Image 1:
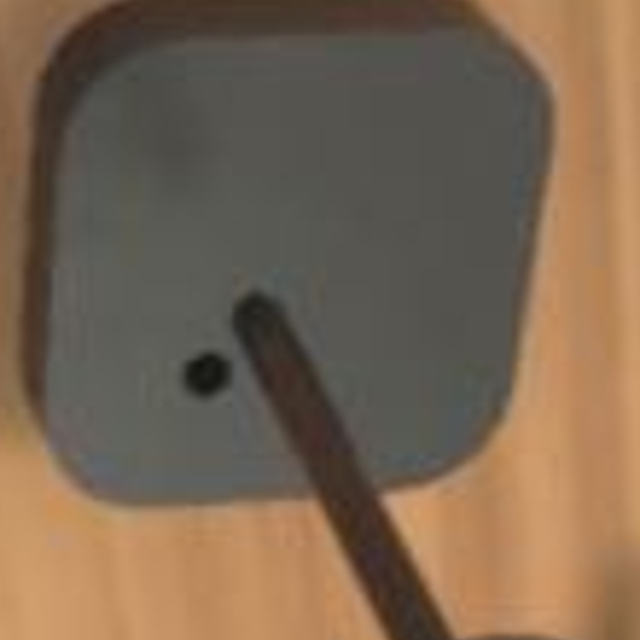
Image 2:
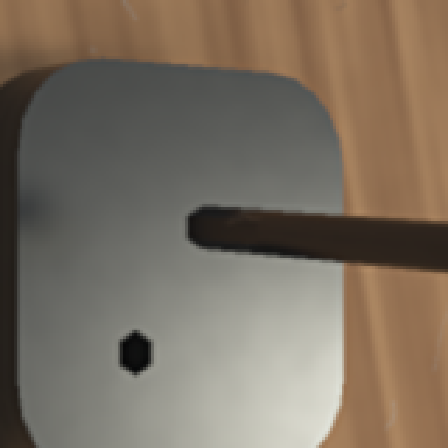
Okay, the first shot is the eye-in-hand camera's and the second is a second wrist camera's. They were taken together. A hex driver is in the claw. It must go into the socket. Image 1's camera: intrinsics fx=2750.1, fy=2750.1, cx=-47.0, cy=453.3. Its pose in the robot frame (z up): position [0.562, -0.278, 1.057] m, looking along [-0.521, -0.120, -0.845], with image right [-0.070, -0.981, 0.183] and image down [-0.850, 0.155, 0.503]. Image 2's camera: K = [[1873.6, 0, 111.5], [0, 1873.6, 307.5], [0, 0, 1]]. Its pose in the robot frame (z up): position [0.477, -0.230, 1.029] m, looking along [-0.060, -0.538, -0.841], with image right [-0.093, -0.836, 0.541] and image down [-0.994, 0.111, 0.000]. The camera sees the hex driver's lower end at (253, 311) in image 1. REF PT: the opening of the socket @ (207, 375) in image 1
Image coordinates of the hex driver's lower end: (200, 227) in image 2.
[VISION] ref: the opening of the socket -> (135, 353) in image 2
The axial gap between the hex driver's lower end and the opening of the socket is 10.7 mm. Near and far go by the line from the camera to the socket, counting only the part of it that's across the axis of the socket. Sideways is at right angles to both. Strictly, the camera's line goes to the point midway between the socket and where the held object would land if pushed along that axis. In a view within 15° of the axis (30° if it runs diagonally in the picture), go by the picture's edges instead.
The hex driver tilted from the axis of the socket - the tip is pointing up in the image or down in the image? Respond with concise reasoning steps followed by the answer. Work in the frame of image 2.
Tip at (200, 227)
20 mm back along its center line: (357, 240)
If it were straight, that would be at (356, 217)
The difference has a component of 22.8 px down in the image
At about 13.51 px/mm, that's 22.8 / 13.51 = 1.7 mm
Its rear end leans asin(1.7 / 20) = 5° that way, so its tip points up in the image
Answer: up
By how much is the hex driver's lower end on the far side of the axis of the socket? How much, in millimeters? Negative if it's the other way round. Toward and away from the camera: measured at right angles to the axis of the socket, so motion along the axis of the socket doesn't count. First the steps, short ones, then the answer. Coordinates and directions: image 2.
Image 2: tip at (200, 227), socket at (135, 353)
Image 1: tip at (253, 311), socket at (207, 375)
Let g be the gap along the axis, d the offset away from image 2's camera, and s the offset downward in image 2
s ≈ -10.7 mm
In image 2 it looks 5.0 mm out along the axis: 0.55 g + 0.83 d + 0.05 s = 5.0
In image 1 it looks 4.7 mm across the axis (right is positive): 0.88 d - 0.48 s = 4.7
Solving: g = 10.8 mm, d = -0.5 mm
Answer: -0.5
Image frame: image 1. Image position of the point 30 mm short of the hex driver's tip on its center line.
(395, 589)
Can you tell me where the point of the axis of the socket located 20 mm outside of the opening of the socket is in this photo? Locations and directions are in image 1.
(287, 521)
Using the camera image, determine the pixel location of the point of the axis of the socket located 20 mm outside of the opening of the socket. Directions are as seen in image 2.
(275, 358)
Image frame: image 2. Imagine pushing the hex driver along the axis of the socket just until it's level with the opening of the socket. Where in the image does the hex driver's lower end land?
(129, 231)
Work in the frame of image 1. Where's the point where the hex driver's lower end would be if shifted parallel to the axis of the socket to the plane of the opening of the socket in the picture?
(211, 240)
